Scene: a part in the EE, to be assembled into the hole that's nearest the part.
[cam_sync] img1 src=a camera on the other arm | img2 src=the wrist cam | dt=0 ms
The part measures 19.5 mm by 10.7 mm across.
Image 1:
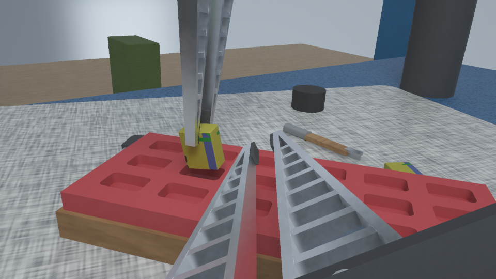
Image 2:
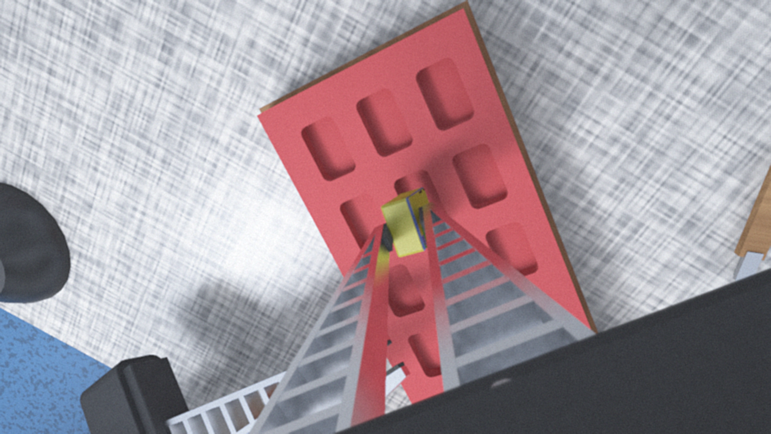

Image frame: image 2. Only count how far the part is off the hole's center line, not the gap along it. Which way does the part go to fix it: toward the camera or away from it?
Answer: Toward the camera, 3.3 mm.

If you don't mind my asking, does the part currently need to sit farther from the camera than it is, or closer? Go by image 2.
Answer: closer

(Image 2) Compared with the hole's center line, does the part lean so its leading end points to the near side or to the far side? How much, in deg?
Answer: 4 degrees to the far side

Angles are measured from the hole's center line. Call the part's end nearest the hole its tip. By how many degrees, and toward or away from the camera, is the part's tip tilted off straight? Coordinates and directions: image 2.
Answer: 4 degrees, away from the camera.

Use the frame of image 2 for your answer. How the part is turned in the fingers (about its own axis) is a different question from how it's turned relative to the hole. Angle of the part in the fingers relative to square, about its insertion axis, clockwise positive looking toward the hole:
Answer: +6°

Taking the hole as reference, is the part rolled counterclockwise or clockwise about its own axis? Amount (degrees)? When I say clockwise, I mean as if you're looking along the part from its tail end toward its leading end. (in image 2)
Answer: 4 degrees clockwise
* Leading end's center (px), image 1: (206, 165)
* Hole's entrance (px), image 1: (202, 171)
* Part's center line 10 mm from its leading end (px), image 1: (202, 149)
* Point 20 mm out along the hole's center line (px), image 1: (202, 139)
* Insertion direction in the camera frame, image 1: [-0.04, 0.92, 0.38]
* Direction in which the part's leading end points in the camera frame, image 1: [0.15, 0.89, 0.43]
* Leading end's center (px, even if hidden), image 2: (419, 213)
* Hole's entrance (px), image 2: (420, 201)
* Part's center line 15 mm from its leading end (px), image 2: (409, 222)
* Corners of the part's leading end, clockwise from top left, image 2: (402, 195), (422, 189), (437, 231), (416, 237)
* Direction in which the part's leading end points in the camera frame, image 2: [0.32, -0.23, 0.92]
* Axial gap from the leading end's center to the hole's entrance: 5.1 mm
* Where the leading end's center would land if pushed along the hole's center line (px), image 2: (420, 209)
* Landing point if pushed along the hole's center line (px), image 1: (206, 173)
